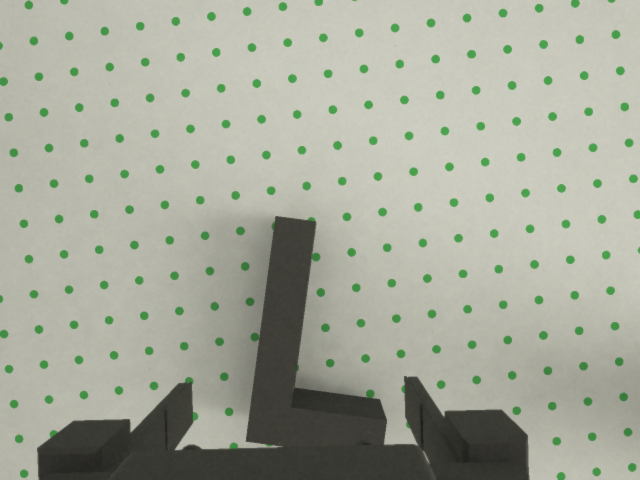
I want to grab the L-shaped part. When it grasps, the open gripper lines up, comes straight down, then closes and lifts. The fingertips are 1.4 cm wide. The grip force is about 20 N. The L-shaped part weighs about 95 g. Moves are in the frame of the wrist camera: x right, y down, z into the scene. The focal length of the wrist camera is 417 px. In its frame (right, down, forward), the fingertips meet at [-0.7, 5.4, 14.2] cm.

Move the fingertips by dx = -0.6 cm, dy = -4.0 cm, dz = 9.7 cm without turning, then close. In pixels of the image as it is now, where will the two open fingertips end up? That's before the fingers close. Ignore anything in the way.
[233, 266] and [359, 263]

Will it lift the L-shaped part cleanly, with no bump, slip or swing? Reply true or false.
true
